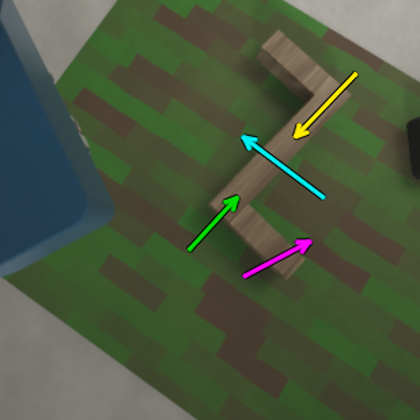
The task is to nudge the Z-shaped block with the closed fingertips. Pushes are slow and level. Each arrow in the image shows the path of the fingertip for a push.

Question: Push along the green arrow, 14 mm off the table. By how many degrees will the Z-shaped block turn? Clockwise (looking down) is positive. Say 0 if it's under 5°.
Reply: 0
